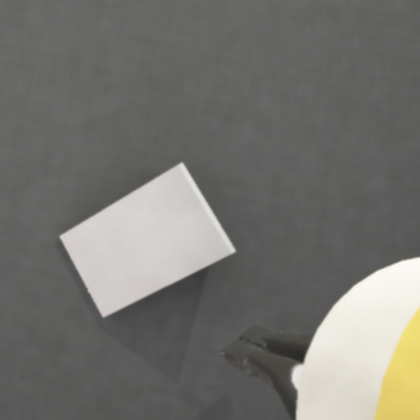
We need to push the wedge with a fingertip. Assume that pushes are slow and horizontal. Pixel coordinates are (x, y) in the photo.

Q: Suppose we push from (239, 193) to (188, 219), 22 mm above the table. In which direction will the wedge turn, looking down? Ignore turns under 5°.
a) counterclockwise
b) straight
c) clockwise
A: b
